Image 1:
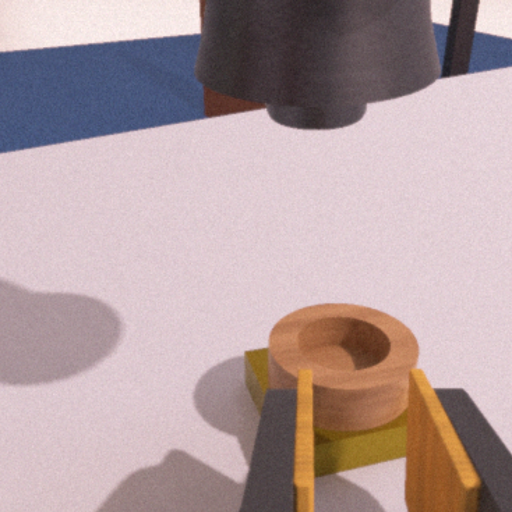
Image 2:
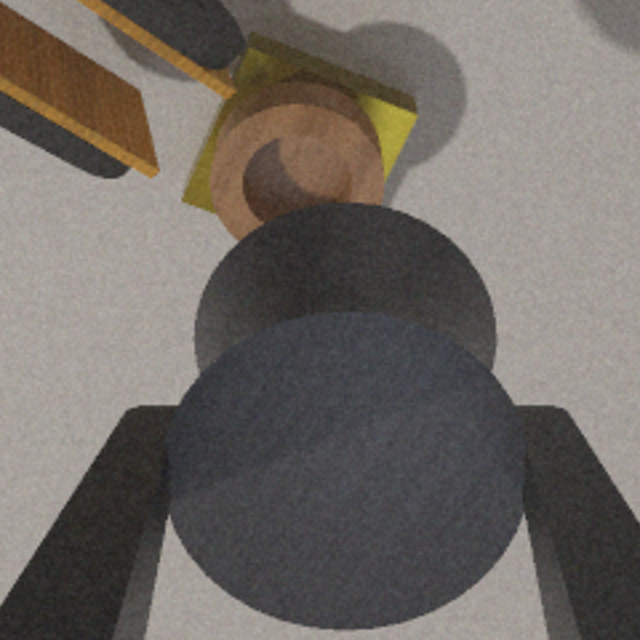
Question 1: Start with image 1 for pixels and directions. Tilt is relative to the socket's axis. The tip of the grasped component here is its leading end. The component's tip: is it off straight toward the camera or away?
Away, by 4°.
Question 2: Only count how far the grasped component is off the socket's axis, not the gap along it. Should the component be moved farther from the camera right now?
No
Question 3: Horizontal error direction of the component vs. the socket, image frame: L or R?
L
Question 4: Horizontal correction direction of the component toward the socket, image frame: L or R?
R
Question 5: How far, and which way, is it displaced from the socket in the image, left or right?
7.0 mm left
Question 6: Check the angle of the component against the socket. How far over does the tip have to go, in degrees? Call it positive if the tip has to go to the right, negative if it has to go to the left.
-2°
